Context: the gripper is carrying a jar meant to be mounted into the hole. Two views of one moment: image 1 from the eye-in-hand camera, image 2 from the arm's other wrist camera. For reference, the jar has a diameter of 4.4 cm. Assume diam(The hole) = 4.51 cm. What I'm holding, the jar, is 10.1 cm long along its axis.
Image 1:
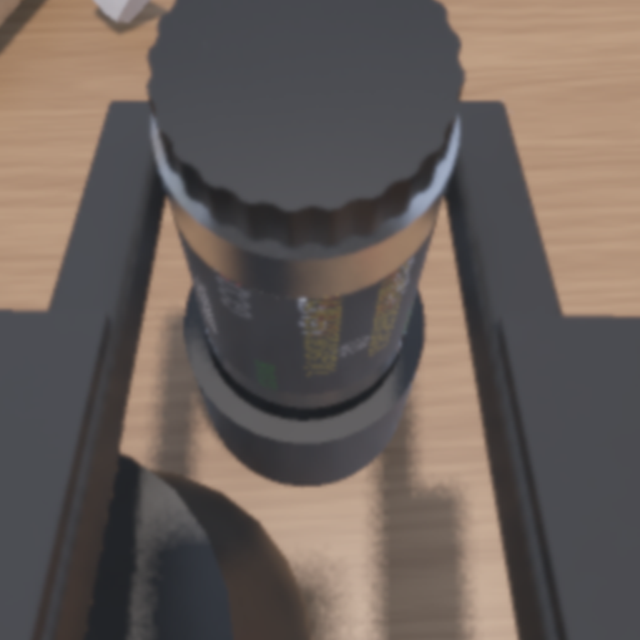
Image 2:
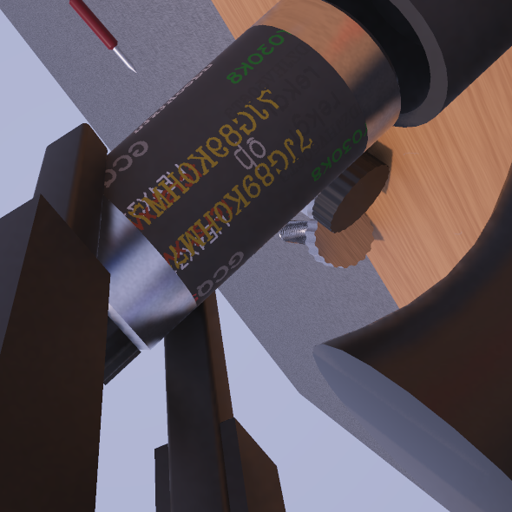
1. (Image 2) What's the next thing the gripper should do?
It's lined up and straight, so slide it straight in.
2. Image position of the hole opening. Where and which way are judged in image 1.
(304, 321)
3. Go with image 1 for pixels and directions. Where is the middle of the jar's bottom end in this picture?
(305, 310)
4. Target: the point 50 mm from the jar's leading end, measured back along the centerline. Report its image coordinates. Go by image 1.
(305, 219)
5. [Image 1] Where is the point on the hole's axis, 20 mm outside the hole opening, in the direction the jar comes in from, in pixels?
(303, 291)
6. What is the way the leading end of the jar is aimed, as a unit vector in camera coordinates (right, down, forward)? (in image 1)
[0.04, 0.42, 0.91]
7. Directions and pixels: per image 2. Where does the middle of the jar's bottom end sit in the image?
(336, 62)
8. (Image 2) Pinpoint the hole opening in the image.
(356, 46)
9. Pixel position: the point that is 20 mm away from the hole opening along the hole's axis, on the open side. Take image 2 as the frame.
(302, 96)
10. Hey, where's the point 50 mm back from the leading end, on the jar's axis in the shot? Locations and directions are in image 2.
(197, 189)
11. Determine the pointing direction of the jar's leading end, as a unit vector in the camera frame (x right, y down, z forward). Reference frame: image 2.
[0.74, -0.67, 0.06]
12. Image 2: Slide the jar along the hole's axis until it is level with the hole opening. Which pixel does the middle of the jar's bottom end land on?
(355, 45)
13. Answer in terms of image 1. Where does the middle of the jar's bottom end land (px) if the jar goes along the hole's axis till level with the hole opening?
(305, 319)
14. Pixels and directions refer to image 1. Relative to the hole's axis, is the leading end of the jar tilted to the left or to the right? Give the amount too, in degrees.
0°
